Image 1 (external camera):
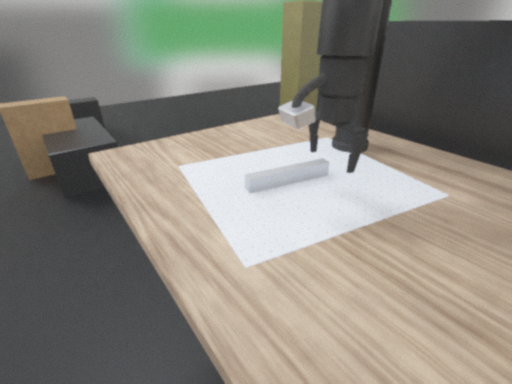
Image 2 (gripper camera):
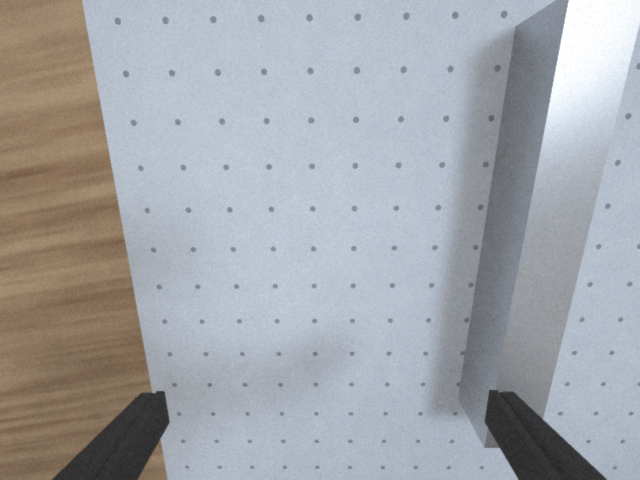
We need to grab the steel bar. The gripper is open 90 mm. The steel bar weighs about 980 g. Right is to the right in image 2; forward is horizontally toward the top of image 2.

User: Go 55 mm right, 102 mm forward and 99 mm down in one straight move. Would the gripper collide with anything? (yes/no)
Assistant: yes
